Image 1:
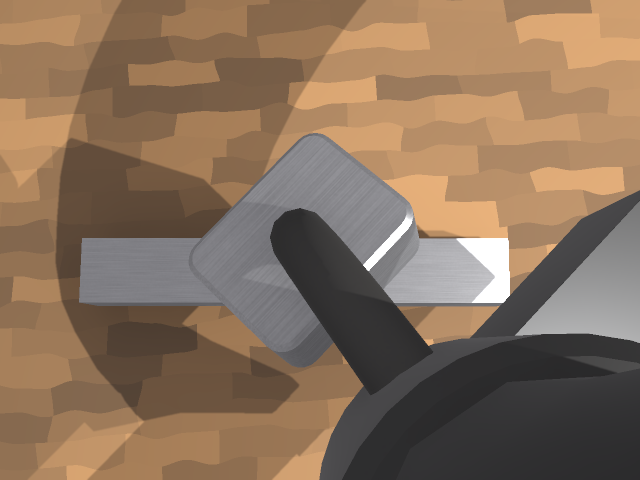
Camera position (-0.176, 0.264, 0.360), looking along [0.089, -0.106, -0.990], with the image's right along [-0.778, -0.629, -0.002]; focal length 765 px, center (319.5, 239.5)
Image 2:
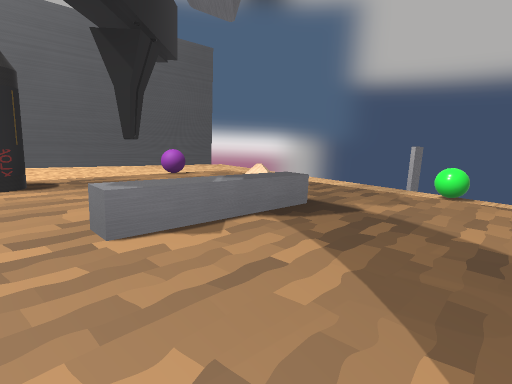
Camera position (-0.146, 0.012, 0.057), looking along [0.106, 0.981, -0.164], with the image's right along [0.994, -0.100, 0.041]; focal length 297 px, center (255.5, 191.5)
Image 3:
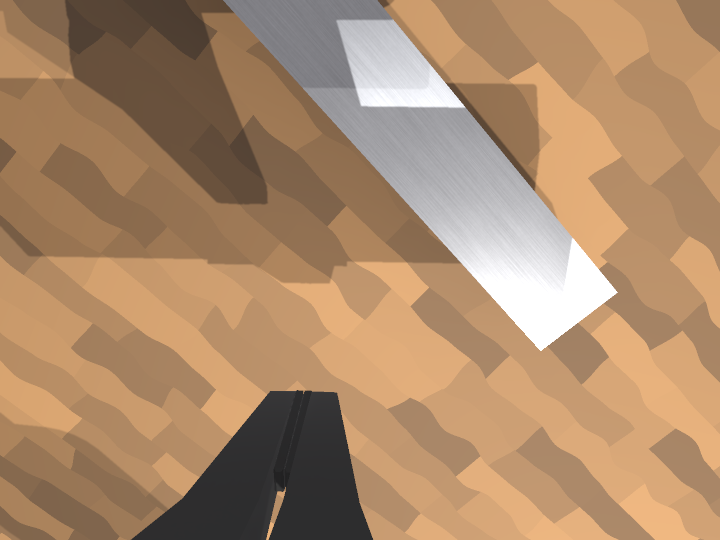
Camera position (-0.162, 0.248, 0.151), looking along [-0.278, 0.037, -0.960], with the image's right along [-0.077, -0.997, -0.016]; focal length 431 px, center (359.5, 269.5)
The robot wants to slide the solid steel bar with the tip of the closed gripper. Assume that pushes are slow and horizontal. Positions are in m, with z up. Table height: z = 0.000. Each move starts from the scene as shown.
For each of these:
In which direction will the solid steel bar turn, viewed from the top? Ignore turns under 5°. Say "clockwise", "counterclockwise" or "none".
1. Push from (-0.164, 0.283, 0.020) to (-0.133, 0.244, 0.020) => clockwise
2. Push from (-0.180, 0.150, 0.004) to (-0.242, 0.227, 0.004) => clockwise
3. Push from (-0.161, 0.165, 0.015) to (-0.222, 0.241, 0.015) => clockwise
